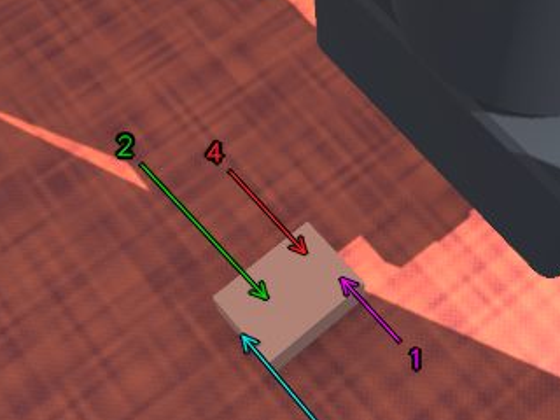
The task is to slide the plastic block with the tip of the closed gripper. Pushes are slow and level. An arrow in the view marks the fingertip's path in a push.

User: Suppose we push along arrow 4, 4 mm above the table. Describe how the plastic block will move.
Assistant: It slides, and turns clockwise by about 35° (seen from above).
